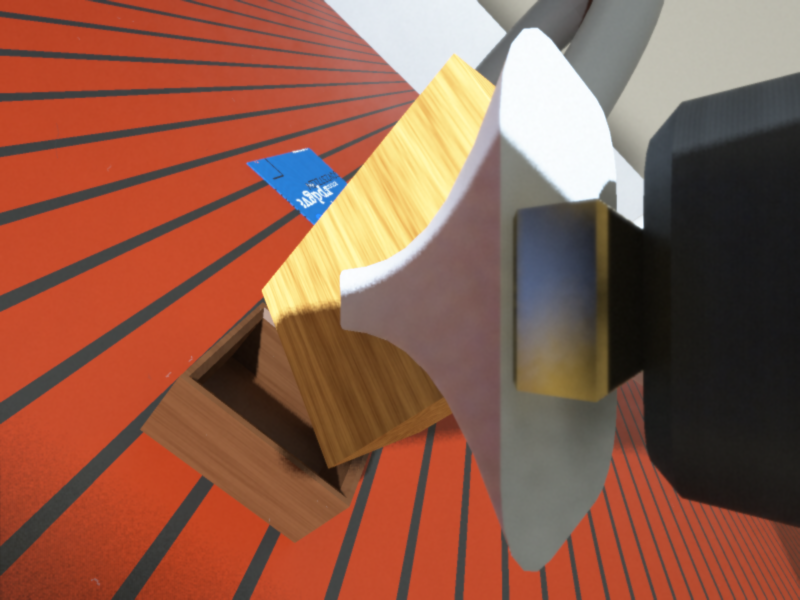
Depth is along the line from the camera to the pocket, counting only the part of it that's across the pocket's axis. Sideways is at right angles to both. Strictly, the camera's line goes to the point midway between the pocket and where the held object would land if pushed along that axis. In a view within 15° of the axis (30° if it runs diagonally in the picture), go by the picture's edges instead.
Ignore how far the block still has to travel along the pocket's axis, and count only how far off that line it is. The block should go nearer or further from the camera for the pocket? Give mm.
Further, 6 mm.
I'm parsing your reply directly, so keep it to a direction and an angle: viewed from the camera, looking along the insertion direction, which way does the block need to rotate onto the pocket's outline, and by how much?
counterclockwise 36.0°
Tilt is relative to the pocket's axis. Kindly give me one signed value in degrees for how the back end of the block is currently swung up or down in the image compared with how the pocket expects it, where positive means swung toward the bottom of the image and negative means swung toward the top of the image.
+2.4°
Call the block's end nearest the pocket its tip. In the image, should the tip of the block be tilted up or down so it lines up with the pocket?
down
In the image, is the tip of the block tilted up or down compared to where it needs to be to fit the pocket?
up
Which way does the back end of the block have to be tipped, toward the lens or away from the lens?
Away from the lens
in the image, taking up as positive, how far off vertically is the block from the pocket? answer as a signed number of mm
-2 mm
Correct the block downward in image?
No
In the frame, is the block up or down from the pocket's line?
It's down from the line in the frame.
